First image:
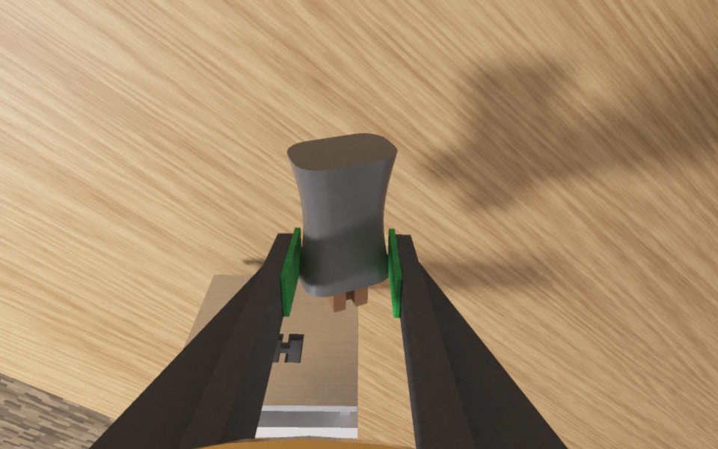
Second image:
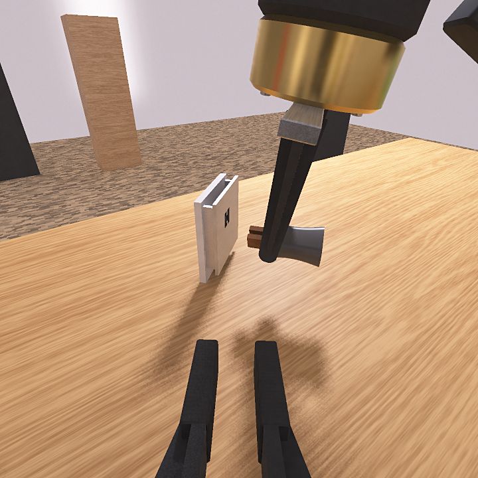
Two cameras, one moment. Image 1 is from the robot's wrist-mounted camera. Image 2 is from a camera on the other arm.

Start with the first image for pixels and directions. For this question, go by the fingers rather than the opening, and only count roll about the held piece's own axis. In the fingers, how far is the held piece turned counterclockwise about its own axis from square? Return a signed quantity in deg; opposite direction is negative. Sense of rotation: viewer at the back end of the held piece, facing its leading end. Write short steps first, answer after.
Across its leading end, its midline runs from [328, 301] to [360, 293]
Square in the fingers, that would run from [327, 297] to [361, 297]
So it's rolled about 22° counterclockwise
=> +22
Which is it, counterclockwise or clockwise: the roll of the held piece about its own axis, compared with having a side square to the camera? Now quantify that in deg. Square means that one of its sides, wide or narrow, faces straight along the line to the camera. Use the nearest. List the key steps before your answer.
Across its leading end, its midline runs from [328, 301] to [360, 293]
Square to the camera, that would run from [327, 297] to [361, 296]
So it's rolled about 20° counterclockwise
=> Counterclockwise, 20°
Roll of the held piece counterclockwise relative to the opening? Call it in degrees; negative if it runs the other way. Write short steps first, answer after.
Across its leading end, its midline runs from [328, 301] to [360, 293]
Matched to the opening, that would run from [327, 297] to [361, 297]
So it's rolled about 22° counterclockwise
=> +22
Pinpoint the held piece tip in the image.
[344, 297]
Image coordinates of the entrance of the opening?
[284, 347]
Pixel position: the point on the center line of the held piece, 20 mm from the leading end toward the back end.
[343, 242]
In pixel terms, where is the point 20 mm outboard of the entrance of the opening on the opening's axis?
[278, 301]
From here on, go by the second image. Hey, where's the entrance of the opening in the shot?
[227, 217]
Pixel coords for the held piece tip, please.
[248, 236]
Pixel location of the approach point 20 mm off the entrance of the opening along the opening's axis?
[253, 221]
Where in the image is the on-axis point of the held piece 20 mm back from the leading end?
[278, 240]
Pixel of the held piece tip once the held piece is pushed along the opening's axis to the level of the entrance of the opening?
[218, 231]
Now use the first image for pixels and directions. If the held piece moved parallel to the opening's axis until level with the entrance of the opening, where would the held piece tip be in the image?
[345, 345]
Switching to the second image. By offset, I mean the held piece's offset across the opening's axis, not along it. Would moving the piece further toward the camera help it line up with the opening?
No
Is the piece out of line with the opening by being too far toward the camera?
Yes
